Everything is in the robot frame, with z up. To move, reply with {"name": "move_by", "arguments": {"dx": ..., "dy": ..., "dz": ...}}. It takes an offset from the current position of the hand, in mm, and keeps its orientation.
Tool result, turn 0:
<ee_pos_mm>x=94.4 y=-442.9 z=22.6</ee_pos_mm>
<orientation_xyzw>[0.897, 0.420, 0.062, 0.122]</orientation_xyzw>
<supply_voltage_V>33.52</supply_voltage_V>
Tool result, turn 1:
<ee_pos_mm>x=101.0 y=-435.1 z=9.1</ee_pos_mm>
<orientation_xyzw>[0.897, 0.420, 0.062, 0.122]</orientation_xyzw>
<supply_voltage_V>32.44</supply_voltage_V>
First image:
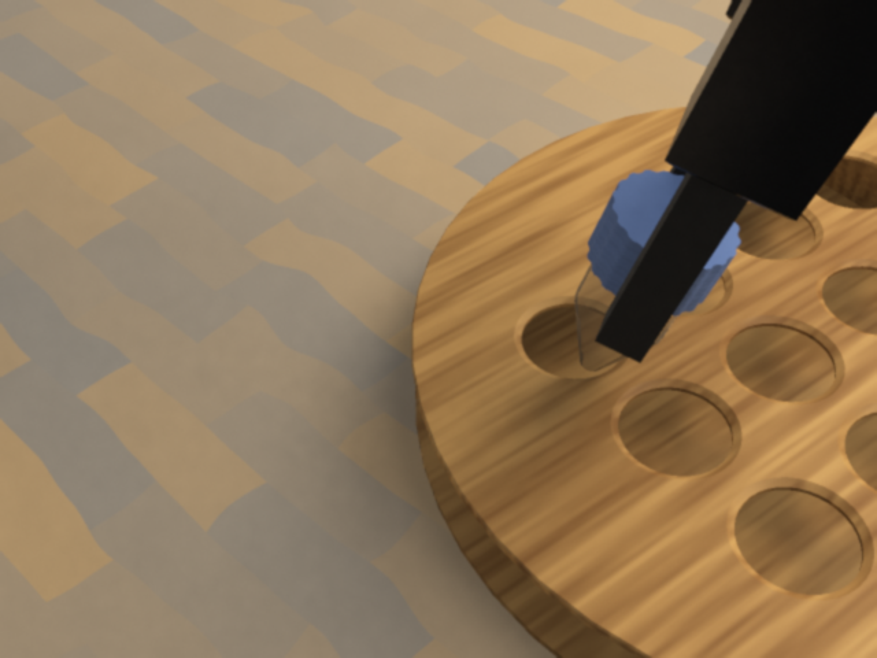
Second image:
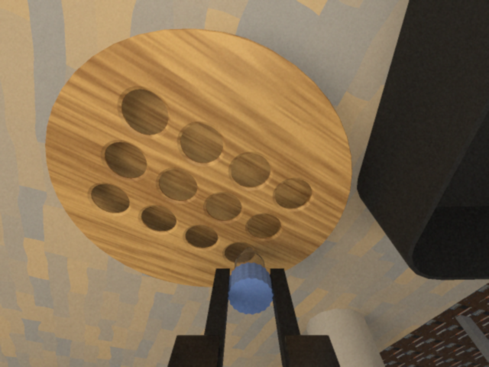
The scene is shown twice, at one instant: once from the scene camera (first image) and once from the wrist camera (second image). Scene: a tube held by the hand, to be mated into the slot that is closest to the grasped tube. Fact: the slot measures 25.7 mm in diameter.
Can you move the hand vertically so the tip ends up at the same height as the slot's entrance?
{"name": "move_by", "arguments": {"dx": 0.0, "dy": 0.0, "dz": -0.9}}

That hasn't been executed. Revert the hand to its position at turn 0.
{"name": "move_by", "arguments": {"dx": -6.6, "dy": -7.8, "dz": 13.5}}
